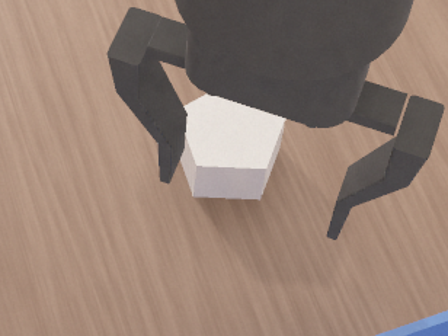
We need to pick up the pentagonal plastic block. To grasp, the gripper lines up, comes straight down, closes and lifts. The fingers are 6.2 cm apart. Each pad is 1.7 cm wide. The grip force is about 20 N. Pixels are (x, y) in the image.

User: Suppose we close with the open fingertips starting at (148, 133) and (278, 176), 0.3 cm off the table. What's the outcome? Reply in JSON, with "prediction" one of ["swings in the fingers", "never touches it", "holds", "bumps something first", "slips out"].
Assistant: {"prediction": "holds"}
